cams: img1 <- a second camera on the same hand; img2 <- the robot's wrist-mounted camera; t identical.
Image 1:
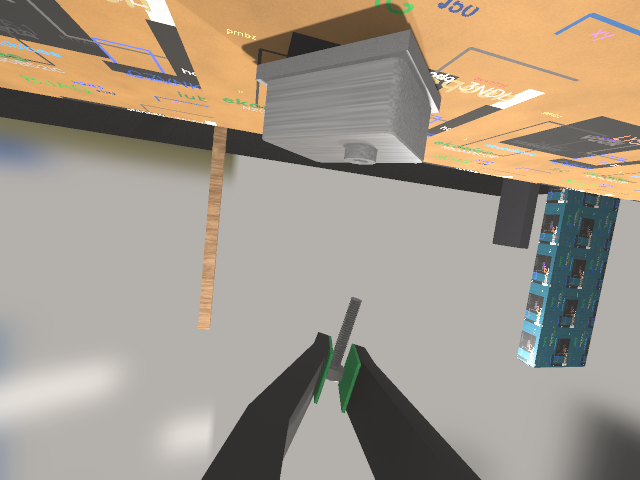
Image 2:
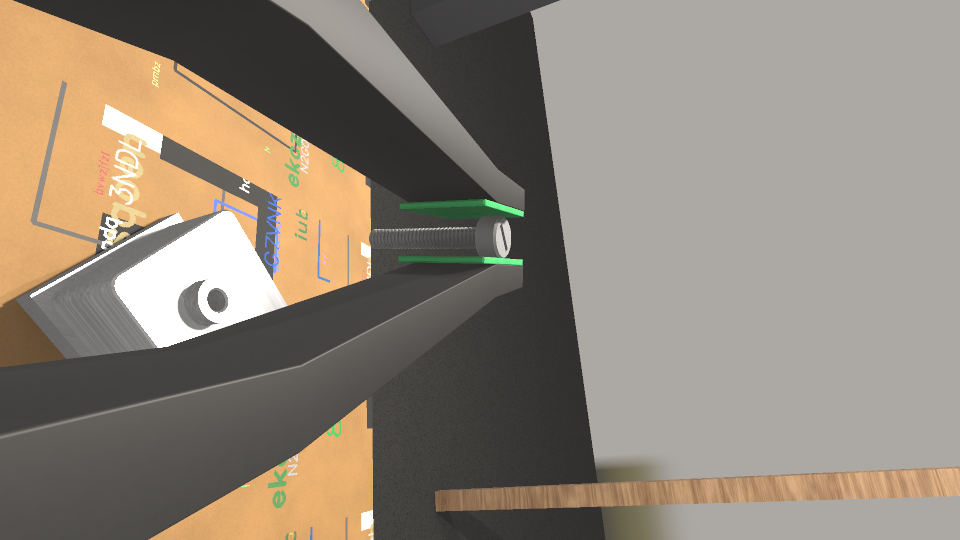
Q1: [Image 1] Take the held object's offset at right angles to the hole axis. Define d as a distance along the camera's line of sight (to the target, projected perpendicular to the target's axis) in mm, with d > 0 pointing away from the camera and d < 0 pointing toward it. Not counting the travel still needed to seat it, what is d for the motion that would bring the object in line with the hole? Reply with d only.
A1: 4.7
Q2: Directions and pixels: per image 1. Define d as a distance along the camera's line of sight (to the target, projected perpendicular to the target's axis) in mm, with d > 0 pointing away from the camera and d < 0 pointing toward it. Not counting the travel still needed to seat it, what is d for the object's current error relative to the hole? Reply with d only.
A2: -4.7
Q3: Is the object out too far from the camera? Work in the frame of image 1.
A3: No
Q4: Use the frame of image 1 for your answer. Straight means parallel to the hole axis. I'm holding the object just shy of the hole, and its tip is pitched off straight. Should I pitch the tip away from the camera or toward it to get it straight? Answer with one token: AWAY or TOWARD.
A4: TOWARD
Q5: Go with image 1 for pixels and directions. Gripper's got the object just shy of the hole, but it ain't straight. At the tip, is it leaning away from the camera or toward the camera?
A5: Away
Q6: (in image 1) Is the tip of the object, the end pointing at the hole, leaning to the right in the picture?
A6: Yes
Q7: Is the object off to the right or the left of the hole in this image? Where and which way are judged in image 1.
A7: The right
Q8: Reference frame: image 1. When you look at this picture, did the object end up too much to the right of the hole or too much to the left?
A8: right
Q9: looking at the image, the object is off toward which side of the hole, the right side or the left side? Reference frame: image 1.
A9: the right side
